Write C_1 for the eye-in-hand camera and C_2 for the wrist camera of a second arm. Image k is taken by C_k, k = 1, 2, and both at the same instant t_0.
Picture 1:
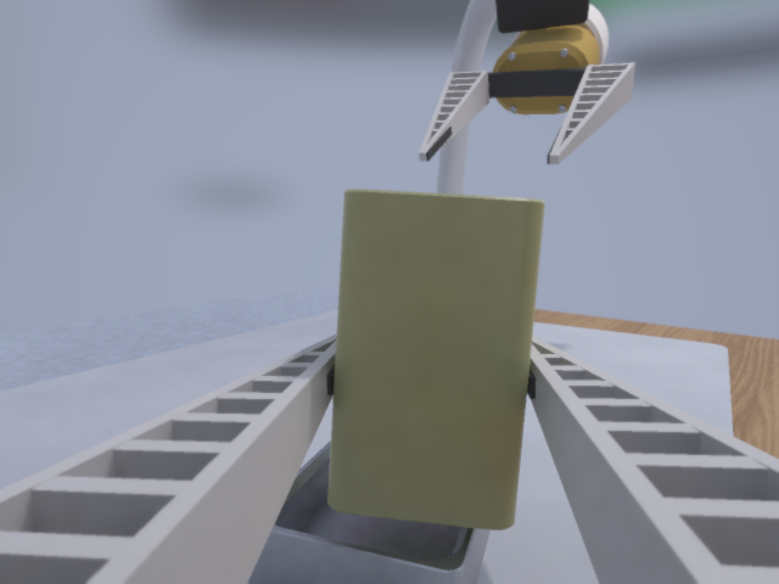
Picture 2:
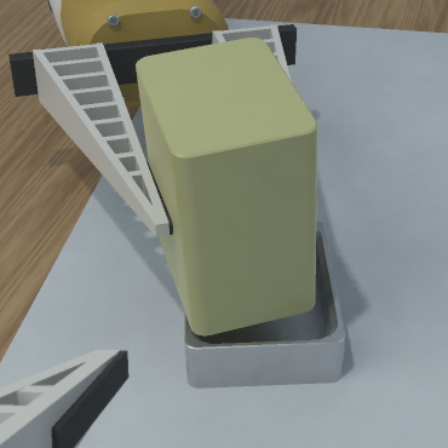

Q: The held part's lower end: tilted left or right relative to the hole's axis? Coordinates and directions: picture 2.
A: right
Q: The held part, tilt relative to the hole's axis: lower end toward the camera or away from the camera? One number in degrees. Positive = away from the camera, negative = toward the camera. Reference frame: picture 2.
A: 3
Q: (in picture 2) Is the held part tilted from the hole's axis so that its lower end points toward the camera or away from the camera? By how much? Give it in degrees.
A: away, 3 deg
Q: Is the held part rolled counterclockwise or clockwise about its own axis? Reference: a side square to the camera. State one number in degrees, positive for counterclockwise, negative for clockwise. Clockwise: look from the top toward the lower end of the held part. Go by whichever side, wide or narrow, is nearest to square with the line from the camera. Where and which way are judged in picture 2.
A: 13
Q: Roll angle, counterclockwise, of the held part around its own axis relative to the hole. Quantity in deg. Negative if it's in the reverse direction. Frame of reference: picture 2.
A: 13
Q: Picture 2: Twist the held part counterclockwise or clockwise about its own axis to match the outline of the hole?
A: clockwise
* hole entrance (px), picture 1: (392, 475)
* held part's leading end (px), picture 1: (423, 466)
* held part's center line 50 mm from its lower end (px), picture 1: (436, 284)
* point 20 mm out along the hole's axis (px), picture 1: (393, 407)
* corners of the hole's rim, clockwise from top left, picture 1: (262, 517), (358, 423), (489, 443), (447, 559)
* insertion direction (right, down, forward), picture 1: [-0.01, 0.99, 0.15]
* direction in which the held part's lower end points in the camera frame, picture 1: [-0.06, 0.99, 0.11]
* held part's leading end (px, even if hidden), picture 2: (233, 268)
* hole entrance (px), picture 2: (259, 278)
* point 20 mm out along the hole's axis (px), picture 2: (259, 233)
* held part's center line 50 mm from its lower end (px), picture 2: (225, 150)
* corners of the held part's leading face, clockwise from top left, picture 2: (158, 231), (266, 208), (317, 309), (195, 338)
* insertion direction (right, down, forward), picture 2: [0.01, 0.77, 0.64]
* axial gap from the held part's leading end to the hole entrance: 4.6 mm
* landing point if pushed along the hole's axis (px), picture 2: (233, 278)
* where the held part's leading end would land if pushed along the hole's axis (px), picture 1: (422, 481)
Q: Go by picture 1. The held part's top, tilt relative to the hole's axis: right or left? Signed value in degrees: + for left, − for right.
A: -3
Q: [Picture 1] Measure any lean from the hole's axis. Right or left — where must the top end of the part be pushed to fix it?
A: It must be pushed to the left.
